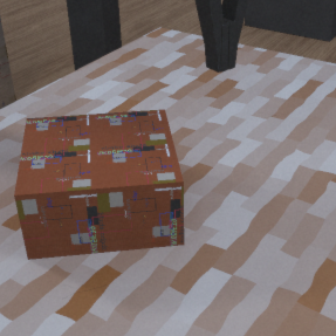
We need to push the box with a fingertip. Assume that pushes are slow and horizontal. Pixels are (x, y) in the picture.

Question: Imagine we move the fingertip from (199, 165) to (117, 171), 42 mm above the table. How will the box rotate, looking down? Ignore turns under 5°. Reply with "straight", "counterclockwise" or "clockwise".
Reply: straight
